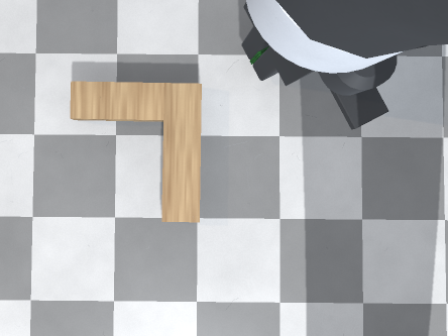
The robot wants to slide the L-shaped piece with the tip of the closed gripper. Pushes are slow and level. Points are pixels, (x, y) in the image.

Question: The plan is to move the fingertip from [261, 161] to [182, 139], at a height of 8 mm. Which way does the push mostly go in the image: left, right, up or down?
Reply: left

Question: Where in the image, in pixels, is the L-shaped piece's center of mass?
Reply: [155, 131]

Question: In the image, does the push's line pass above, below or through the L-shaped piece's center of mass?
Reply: Through it

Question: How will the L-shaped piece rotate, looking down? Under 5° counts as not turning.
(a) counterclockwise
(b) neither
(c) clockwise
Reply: b
